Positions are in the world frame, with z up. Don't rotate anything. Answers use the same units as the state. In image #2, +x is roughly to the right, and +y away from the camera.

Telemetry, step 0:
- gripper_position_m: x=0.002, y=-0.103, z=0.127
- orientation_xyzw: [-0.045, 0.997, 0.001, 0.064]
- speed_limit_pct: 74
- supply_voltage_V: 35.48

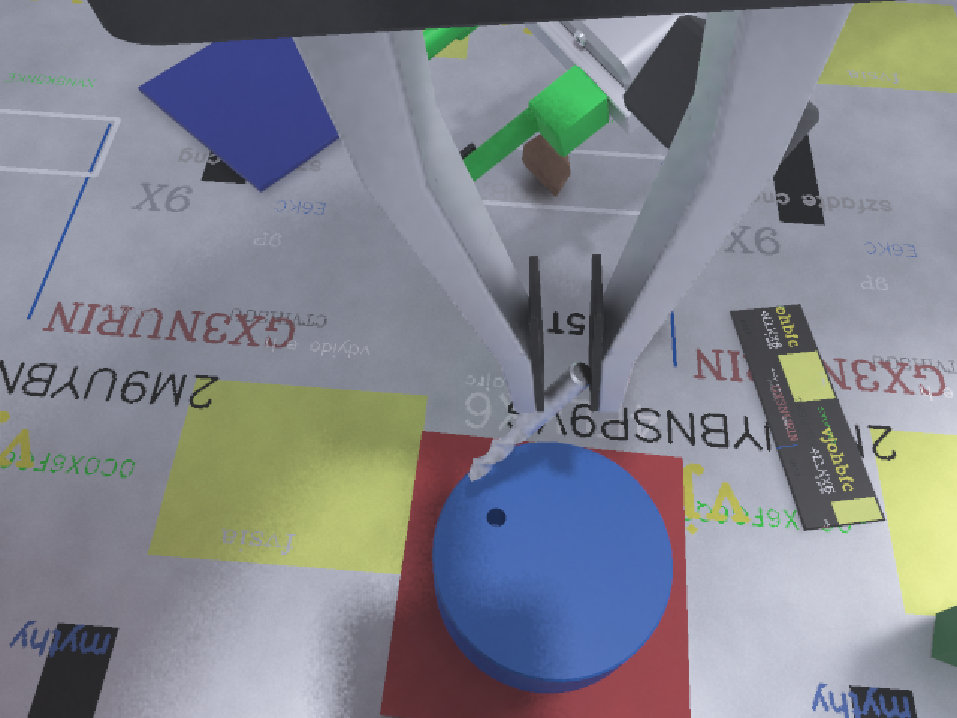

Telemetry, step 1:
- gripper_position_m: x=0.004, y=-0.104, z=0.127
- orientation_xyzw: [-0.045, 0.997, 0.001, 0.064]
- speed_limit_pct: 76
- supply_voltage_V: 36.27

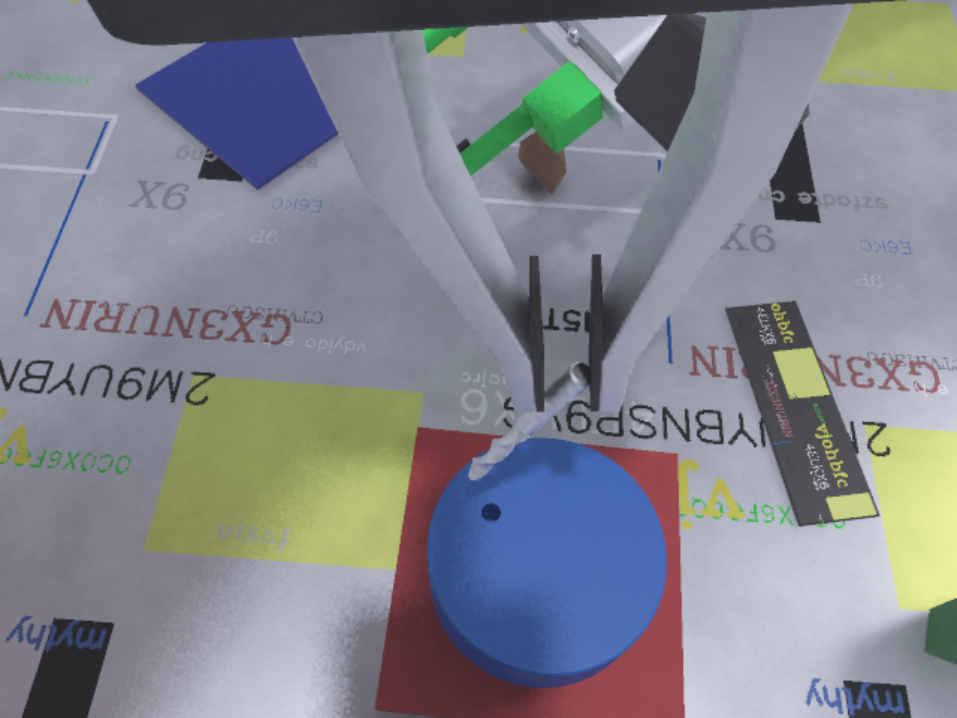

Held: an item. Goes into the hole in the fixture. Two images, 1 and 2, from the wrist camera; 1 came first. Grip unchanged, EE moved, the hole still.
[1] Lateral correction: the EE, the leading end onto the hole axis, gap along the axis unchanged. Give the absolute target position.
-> x=0.011, y=-0.104, z=0.127

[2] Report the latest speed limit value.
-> 76%
